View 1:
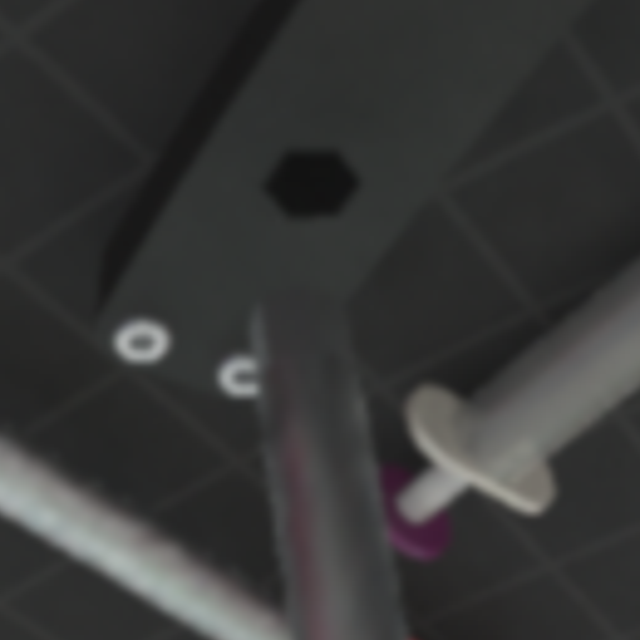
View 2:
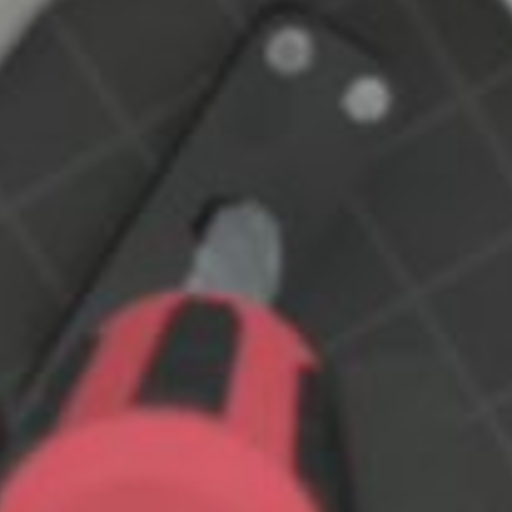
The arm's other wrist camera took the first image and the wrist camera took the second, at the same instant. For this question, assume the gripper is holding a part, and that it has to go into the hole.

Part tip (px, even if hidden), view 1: (295, 312)
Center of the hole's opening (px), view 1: (312, 184)
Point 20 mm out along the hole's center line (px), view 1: (319, 301)
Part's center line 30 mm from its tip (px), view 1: (334, 547)
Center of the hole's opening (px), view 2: (225, 227)
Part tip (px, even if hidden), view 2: (245, 234)
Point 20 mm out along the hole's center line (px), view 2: (228, 269)
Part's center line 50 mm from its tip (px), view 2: (222, 321)
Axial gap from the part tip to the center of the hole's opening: 16.8 mm
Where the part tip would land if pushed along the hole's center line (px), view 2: (242, 201)
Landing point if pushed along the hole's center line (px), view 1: (291, 214)

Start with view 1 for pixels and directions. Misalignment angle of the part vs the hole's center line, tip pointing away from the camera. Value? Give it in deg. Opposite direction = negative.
-6

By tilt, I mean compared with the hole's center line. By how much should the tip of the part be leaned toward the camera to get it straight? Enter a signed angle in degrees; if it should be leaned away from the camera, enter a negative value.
-6°

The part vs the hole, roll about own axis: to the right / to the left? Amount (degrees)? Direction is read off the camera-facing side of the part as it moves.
Left, 18°

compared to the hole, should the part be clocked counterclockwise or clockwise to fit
clockwise

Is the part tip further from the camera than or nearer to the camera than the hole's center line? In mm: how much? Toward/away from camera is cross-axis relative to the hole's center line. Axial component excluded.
Further, 4.0 mm

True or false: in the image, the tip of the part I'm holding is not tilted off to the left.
False

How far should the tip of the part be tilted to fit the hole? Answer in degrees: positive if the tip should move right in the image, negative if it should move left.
+4°

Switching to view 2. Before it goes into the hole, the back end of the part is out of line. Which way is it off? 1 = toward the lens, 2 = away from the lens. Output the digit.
1

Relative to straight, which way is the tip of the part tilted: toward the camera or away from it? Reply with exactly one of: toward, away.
away
